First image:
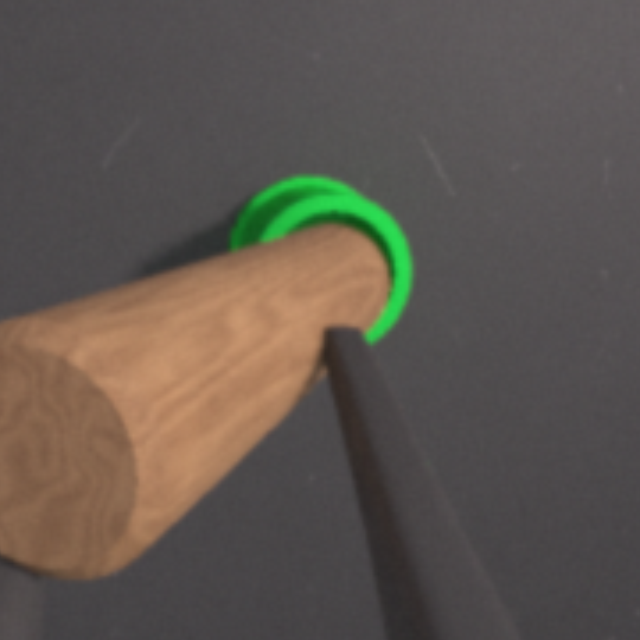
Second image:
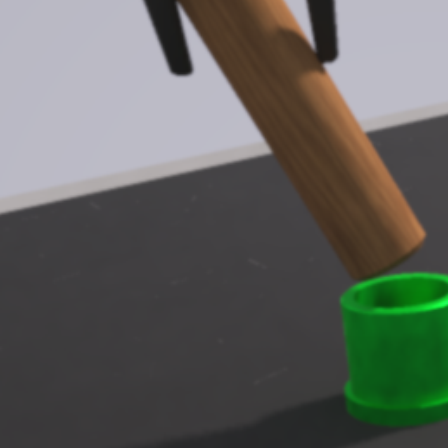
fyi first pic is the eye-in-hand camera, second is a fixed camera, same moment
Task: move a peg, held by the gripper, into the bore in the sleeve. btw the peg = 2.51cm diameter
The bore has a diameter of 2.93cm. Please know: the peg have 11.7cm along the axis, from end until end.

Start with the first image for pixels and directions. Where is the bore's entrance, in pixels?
[333, 275]

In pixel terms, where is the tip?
[332, 282]

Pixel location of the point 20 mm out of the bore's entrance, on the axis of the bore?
[354, 291]

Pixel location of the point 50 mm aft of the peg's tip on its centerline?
[262, 325]

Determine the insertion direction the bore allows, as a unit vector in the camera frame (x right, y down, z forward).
[0.00, -0.13, 0.99]

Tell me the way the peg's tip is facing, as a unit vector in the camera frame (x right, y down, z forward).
[0.43, -0.10, 0.90]

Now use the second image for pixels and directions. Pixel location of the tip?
[391, 261]

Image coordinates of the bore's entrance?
[402, 292]

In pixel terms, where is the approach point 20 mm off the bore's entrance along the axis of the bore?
[396, 226]

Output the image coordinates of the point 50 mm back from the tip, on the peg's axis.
[299, 112]

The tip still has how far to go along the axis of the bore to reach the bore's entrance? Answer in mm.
9.6 mm

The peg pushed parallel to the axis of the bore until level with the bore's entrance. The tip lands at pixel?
[395, 292]

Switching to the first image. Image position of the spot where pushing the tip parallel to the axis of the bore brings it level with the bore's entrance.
[323, 275]

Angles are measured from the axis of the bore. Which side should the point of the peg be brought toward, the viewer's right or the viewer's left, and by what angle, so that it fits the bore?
The viewer's left, 25°

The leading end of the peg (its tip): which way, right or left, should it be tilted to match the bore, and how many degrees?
Left, 25°

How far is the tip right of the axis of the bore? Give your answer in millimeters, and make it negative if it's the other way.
-2.4

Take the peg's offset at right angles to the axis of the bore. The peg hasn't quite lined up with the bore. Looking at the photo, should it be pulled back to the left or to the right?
It should be pulled back to the right.

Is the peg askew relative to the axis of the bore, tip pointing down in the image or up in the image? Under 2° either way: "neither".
neither

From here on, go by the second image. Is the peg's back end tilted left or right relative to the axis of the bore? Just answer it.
left

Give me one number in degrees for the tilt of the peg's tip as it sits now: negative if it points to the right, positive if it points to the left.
-25°

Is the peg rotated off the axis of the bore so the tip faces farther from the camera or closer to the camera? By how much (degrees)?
closer, 3°

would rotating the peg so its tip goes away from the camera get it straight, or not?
yes
